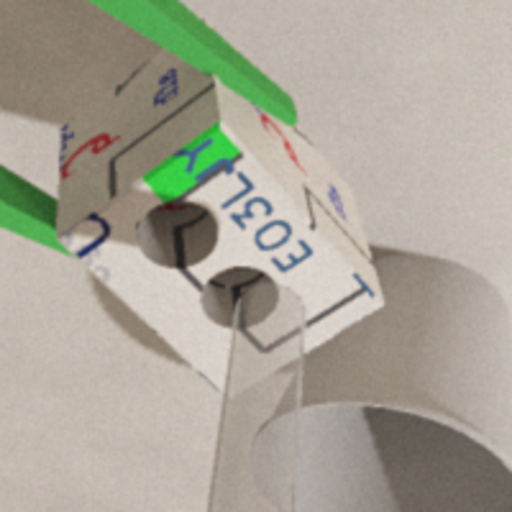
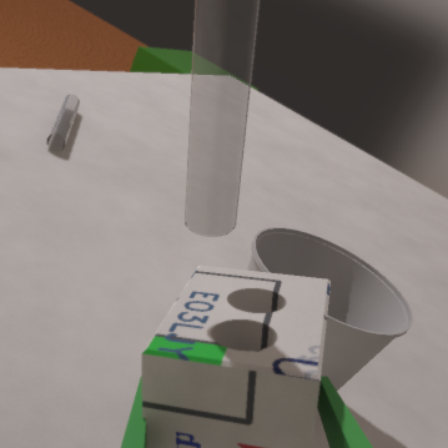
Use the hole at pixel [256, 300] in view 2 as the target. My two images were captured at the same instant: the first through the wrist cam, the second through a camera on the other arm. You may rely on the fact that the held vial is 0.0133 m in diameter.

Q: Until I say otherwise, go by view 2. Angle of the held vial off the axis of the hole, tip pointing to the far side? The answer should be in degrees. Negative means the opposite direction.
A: 10
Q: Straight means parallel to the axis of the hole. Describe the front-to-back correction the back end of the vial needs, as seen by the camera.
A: Leaning away from the camera
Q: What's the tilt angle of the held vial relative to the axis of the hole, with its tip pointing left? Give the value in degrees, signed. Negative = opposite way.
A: 3
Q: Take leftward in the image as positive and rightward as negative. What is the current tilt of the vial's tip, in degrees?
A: 3°
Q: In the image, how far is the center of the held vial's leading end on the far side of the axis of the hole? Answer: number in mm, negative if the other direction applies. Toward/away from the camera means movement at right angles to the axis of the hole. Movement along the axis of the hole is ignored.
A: -7.9
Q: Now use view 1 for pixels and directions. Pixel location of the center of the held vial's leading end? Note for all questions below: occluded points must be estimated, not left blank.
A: (270, 310)
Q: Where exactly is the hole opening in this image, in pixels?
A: (239, 298)
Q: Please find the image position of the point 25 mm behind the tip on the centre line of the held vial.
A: (263, 387)
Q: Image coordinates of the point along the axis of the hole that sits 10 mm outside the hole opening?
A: (243, 327)
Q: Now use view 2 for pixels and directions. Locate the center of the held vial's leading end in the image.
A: (209, 225)
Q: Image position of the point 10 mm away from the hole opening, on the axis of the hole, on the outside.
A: (258, 267)
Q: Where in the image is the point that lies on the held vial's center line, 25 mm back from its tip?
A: (217, 132)
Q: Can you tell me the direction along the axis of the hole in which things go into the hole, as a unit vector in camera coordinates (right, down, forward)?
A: [-0.01, 0.92, 0.40]
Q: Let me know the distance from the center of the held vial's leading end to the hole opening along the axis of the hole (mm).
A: 24.2
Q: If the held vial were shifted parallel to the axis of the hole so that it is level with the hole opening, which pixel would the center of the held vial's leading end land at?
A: (207, 309)
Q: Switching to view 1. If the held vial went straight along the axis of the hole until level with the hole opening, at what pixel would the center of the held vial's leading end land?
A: (258, 237)
